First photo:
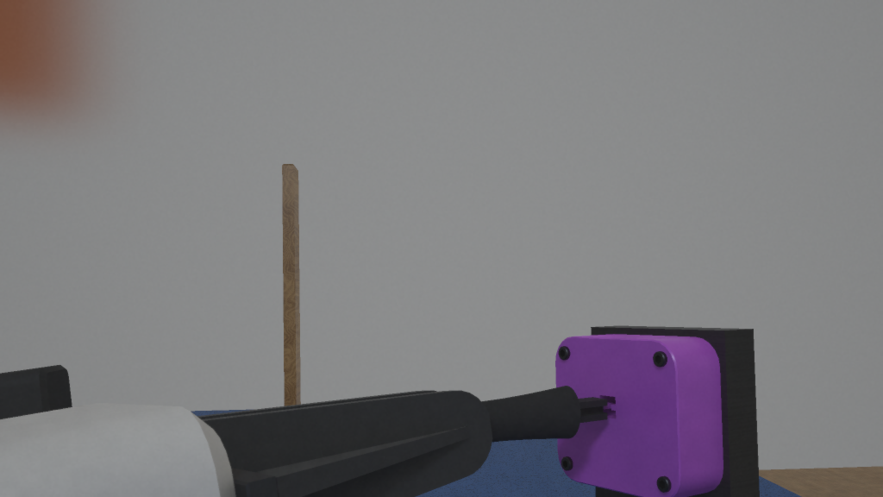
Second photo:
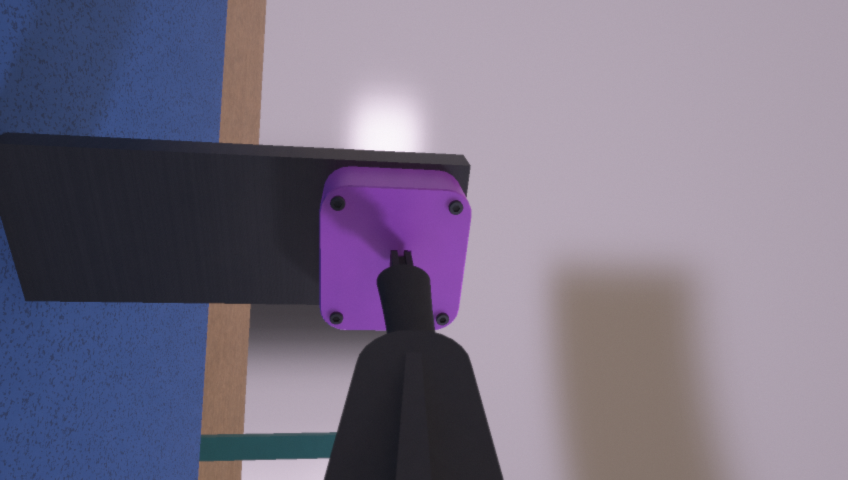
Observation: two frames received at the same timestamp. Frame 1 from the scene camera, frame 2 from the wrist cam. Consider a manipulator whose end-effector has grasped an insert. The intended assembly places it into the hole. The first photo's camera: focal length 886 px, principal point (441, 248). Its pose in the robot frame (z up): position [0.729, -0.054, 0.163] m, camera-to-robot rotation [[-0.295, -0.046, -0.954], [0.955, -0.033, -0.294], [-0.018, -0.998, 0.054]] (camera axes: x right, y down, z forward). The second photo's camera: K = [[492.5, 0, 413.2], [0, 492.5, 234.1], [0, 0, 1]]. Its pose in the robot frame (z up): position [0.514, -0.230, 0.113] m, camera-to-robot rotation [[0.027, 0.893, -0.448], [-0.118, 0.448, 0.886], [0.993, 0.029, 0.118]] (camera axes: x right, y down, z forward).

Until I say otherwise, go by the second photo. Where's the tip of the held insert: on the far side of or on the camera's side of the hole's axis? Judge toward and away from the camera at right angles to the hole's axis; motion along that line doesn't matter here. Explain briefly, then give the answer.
The second photo: tip at (400, 259), hole at (400, 259)
The first photo: tip at (600, 408), hole at (607, 406)
Let g be the gap along the axis, d the offset away from the second photo's camera, and s the offset to the right in the second photo
s ≈ -0.1 mm
In the second photo it looks 0.1 mm out along the axis: 0.47 g + 0.88 d = 0.1
In the first photo it looks 2.2 mm out along the axis: 0.71 g - 0.7 d + 0.02 s = 2.2
Solving: g = 2.1 mm, d = -1.0 mm
Final answer: Camera's side
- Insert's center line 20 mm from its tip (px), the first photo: (551, 413)
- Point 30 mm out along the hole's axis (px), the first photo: (533, 415)
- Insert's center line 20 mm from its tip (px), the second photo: (405, 293)
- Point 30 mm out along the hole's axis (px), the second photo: (408, 312)
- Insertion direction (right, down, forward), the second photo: [-0.09, -0.42, 0.90]
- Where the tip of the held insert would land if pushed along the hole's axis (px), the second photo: (399, 256)
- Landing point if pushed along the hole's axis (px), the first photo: (605, 407)
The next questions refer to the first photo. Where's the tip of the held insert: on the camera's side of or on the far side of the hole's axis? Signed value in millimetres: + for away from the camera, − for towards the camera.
1.0
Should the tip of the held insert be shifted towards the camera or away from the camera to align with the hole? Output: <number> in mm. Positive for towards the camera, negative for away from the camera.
1.0
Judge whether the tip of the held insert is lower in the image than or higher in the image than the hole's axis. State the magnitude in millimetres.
0.1 mm lower
